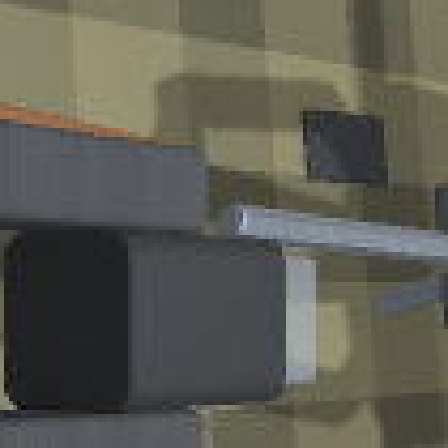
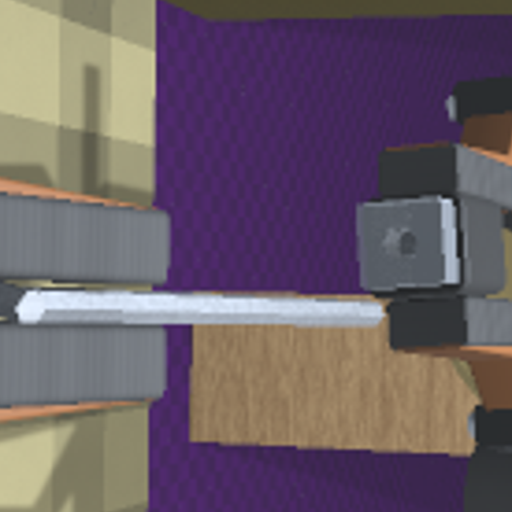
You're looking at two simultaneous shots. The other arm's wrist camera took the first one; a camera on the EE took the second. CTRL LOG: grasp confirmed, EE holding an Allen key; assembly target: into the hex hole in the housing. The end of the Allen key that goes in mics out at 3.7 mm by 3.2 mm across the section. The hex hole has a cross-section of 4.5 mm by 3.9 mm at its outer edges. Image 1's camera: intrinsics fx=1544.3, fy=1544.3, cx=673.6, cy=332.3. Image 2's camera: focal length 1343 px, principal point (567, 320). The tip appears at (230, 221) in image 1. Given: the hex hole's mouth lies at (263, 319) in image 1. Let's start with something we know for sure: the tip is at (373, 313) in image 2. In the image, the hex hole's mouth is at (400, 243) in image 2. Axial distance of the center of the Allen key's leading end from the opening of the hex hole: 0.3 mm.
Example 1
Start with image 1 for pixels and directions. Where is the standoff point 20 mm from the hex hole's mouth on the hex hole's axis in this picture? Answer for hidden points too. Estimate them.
(391, 317)
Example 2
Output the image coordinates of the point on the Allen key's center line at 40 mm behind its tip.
(427, 246)
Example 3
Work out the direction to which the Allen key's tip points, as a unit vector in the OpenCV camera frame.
[-0.34, -0.01, -0.94]
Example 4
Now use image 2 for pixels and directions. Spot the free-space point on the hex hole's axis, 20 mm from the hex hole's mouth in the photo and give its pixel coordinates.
(340, 235)
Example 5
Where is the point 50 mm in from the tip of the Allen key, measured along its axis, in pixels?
(132, 306)
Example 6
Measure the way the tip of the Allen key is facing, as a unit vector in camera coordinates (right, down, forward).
[0.38, 0.01, 0.92]
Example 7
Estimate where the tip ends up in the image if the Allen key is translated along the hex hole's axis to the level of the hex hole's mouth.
(374, 313)
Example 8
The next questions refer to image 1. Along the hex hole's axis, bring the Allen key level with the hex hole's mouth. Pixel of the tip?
(228, 221)
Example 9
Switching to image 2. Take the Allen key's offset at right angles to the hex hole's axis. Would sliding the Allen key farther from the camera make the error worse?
Yes
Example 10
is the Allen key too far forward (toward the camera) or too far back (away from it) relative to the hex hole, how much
too far back, 3.3 mm
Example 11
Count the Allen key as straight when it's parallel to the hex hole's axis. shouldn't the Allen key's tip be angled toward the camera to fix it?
no
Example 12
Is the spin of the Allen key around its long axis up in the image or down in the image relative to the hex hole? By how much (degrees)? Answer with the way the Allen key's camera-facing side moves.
Hard to tell from this view: somewhere between 11.0° down and 45.0° down. I'd look again from closer, or from another side.
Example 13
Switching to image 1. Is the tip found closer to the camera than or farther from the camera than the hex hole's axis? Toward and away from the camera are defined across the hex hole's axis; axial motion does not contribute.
Farther
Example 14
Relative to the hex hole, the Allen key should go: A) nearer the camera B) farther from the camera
A
